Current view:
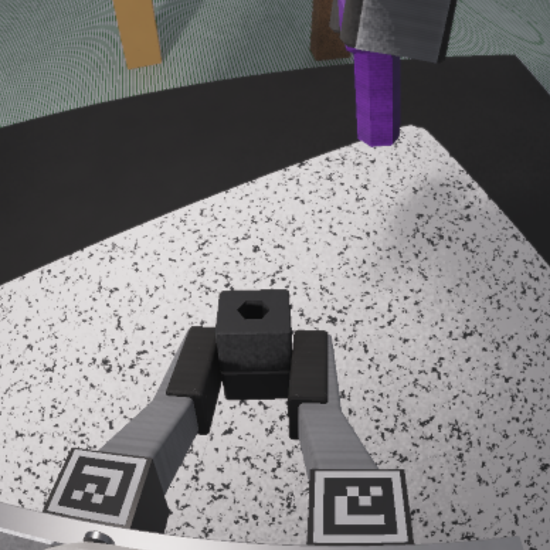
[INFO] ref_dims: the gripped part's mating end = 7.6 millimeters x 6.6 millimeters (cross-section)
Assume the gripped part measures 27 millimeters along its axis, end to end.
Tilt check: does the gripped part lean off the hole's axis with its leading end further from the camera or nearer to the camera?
Further
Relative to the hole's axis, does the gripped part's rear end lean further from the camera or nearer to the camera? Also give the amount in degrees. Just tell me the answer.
9.6° nearer
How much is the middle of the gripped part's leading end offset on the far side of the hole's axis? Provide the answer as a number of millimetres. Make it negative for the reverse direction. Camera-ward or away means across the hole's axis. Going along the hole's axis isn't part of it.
-6.3
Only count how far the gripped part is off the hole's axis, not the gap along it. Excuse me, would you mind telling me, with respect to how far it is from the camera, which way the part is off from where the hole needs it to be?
Too near the camera
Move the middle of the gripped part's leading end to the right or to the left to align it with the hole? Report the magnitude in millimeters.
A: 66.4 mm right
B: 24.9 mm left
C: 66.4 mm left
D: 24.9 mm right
B
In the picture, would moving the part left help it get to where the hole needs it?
Yes
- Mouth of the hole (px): (253, 309)
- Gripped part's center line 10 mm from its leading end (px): (377, 86)
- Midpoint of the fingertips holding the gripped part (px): (378, 42)
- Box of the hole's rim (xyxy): [237, 300, 269, 319]
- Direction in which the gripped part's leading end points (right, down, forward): [0.09, 0.73, 0.68]
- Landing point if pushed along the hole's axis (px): (361, 329)
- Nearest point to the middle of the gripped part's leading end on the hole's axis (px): (243, 123)
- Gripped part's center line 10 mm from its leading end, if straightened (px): (382, 83)
